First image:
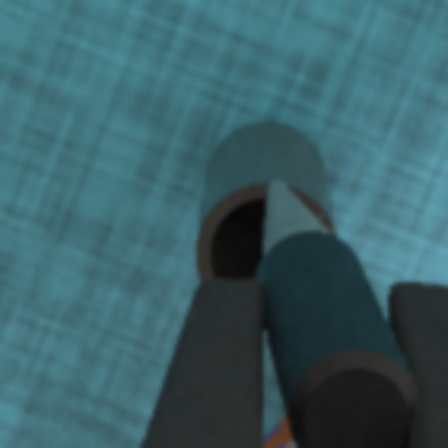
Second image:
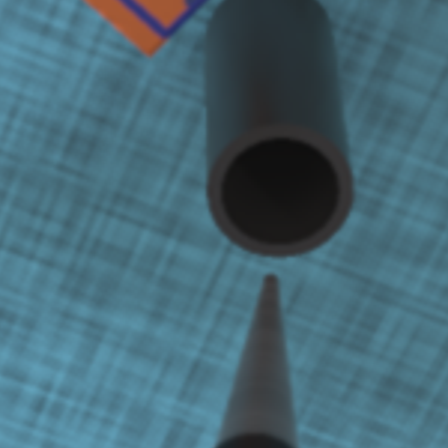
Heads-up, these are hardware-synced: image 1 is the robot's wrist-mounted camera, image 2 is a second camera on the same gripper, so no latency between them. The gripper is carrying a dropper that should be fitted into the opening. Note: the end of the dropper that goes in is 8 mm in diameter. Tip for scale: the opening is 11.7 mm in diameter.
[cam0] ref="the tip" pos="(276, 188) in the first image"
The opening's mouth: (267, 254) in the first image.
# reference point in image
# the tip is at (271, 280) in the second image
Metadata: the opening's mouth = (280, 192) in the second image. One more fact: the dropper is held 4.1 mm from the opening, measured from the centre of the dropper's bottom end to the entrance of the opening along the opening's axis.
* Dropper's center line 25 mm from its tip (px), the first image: (298, 249)
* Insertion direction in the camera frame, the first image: [-0.01, -0.20, 0.98]
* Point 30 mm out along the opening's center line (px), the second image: (291, 346)
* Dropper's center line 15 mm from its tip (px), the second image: (265, 353)
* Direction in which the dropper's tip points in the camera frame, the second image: [0.06, -0.52, 0.85]
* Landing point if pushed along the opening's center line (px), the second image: (269, 260)
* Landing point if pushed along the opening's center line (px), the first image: (276, 180)
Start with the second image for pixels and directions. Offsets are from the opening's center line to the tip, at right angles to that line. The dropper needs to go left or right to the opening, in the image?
Right
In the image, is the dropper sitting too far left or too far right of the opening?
Left
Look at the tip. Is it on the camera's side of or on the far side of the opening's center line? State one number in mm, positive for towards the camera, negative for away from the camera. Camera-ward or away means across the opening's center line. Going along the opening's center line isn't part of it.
-7.4
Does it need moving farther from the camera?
No.
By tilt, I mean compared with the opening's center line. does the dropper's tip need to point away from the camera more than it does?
no
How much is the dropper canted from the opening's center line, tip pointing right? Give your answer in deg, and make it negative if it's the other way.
+4
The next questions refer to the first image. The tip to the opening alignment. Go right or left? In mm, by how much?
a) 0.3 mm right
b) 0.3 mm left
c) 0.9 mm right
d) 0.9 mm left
d
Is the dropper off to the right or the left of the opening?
It's off to the right.
